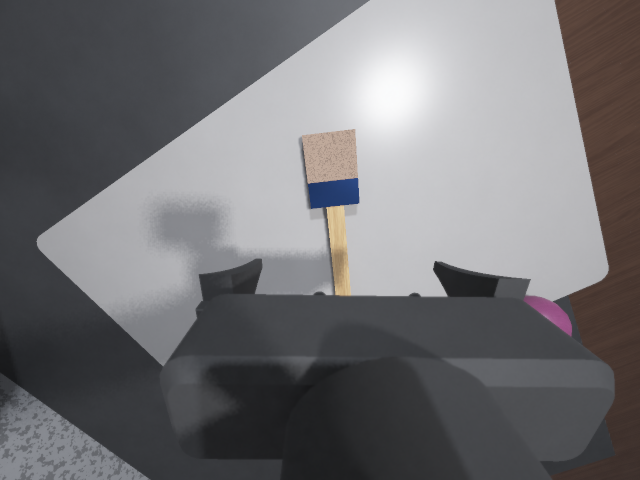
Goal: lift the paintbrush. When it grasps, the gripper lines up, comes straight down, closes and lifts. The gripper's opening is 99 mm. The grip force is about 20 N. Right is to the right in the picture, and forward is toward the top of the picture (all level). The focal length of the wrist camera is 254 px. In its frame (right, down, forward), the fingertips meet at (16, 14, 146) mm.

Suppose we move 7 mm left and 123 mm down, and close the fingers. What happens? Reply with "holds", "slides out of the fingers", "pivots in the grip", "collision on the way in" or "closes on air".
closes on air

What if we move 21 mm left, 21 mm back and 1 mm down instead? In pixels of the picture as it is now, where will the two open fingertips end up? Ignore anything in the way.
(230, 293) and (393, 295)

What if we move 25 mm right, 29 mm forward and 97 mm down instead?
(310, 186) and (420, 188)

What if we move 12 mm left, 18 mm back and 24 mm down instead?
(253, 271) and (396, 273)

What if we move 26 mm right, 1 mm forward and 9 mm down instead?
(307, 254) and (470, 257)
